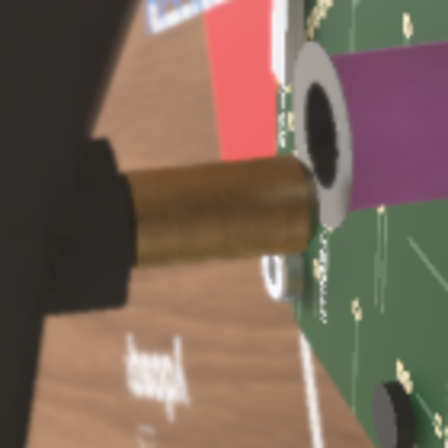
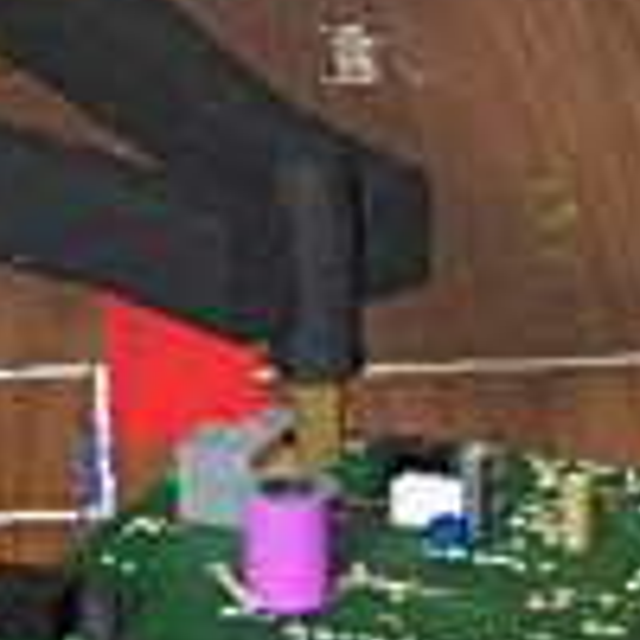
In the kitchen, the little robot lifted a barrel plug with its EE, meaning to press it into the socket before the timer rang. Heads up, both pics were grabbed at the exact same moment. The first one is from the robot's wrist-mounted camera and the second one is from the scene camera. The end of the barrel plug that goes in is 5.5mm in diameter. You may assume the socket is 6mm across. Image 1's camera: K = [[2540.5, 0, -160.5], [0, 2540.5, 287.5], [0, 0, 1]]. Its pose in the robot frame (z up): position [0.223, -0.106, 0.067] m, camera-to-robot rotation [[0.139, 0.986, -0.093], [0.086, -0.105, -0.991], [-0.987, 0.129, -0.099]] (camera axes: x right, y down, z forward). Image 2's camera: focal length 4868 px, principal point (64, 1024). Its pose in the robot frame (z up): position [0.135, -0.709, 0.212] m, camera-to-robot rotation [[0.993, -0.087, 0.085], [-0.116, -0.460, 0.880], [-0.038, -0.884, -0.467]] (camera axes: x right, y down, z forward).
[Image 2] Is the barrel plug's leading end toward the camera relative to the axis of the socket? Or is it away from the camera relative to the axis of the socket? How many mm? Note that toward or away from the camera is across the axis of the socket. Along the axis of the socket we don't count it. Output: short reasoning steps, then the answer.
Image 2: tip at (321, 467), socket at (287, 486)
Image 1: tip at (310, 201), socket at (321, 135)
Let g be the gap along the axis, d the offset away from image 2's camera, and s the offset to the right in image 2
s ≈ 3.5 mm
In image 2 it looks 1.9 mm out along the axis: 0.93 g + 0.37 d = 1.9
In image 1 it looks 1.0 mm out along the axis: 0.96 g - 0.29 d + 0.01 s = 1.0
Solving: g = 1.5 mm, d = 1.5 mm
Final answer: Away, 1.5 mm
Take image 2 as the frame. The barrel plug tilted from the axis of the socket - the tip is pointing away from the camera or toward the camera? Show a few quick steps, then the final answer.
Tip at (321, 467)
30 mm back along its center line: (311, 192)
If it were straight, that would be at (317, 188)
The difference has a component of 3.8 px toward the camera
At about 3.15 px/mm, that's 3.8 / 3.15 = 1.2 mm
Its tail end leans asin(1.2 / 30) = 2° that way, so its tip points away from the camera
Final answer: Away
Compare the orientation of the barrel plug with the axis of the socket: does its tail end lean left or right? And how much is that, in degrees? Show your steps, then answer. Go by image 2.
Tip at (321, 467)
30 mm back along its center line: (311, 192)
If it were straight, that would be at (317, 188)
The difference has a component of 6.0 px left
At about 9.96 px/mm, that's 6.0 / 9.96 = 0.6 mm
Its tail end leans asin(0.6 / 30) = 1° that way, so its tip points right
Final answer: Left, 1 deg
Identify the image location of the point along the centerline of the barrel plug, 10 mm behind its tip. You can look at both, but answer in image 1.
(131, 220)
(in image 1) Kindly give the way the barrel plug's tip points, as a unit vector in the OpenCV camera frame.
[0.99, -0.11, 0.06]
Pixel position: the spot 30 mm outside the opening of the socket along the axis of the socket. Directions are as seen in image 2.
(282, 208)
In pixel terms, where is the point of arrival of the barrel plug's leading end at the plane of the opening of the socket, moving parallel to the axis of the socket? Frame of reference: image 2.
(321, 480)
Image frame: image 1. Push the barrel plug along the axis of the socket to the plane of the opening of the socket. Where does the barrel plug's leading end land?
(336, 198)
